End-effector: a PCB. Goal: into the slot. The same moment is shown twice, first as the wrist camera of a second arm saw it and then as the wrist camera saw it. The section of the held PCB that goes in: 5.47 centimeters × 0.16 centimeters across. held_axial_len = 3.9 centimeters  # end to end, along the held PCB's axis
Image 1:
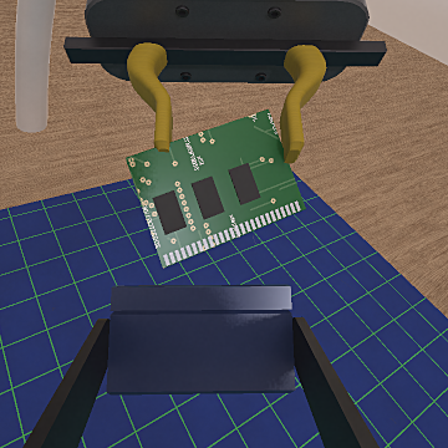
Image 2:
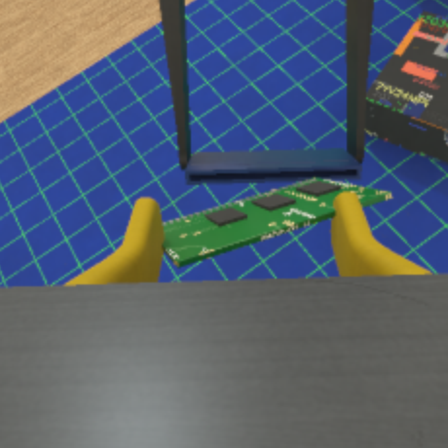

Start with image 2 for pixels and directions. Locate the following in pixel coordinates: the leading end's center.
[236, 203]
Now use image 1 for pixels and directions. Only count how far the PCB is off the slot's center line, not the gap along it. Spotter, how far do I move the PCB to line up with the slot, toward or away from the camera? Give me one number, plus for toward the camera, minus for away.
+5.0 mm
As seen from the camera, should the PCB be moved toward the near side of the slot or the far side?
near
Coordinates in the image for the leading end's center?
[237, 237]
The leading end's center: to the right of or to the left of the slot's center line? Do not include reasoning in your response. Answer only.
Right
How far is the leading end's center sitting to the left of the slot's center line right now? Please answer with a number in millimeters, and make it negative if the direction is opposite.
-12.2
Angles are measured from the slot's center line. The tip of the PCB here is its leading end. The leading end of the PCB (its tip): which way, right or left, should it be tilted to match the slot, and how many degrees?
Left, 19°
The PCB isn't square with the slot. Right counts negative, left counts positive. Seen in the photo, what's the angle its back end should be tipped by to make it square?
-19°
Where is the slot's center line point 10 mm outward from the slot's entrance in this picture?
[201, 254]
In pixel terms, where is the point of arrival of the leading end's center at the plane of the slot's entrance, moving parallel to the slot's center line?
[238, 283]
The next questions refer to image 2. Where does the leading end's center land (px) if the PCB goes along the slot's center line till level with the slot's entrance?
[236, 189]
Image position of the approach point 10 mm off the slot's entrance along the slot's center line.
[276, 183]
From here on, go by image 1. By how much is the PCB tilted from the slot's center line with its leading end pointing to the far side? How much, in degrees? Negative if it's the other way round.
9
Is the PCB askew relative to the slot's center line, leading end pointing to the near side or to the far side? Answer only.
Far side
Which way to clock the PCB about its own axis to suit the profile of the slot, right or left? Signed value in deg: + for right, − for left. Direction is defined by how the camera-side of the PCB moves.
-10
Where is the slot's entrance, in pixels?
[201, 285]
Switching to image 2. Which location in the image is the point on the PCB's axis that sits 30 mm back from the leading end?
[276, 220]
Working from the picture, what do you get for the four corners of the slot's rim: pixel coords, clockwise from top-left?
[190, 174], [357, 169], [356, 175], [190, 180]
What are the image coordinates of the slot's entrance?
[273, 175]
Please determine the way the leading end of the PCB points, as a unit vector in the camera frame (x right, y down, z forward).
[-0.36, -0.20, 0.91]
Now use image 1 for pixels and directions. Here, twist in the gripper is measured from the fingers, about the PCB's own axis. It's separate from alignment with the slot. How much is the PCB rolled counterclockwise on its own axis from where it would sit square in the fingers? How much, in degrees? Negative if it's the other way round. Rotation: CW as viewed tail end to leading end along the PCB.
11
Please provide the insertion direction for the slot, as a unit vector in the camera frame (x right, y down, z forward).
[0.00, 0.97, -0.24]
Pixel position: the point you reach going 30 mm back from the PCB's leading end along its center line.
[208, 156]
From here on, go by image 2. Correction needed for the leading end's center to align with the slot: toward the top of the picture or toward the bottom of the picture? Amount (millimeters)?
Up, 4.8 mm
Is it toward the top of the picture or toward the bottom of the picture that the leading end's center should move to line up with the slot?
Up
